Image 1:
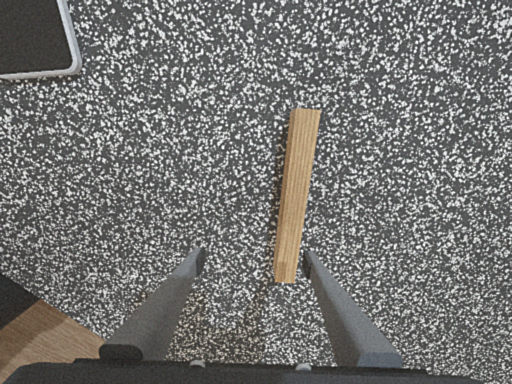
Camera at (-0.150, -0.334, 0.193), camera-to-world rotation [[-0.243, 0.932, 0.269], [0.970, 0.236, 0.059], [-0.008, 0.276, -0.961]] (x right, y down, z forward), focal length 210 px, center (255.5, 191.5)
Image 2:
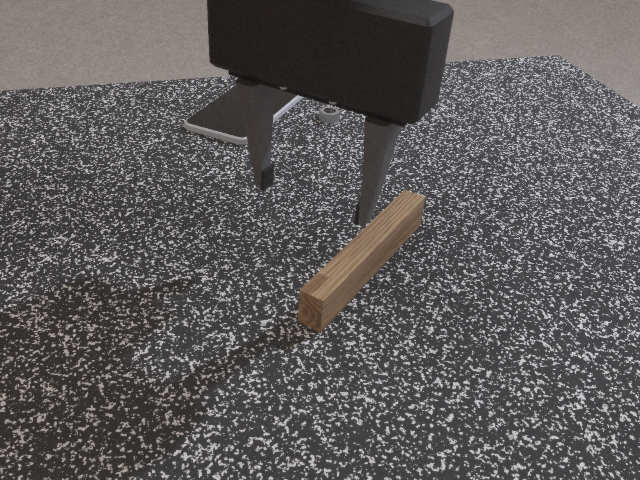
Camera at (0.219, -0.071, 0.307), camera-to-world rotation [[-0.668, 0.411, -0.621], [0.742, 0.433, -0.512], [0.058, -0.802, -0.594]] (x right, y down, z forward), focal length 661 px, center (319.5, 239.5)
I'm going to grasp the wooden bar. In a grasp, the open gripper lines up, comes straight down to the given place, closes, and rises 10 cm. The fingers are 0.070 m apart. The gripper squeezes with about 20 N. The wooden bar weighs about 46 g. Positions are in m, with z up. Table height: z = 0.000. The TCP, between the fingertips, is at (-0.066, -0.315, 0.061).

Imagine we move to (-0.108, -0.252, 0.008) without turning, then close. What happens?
A finger hits the wooden bar on the way in.
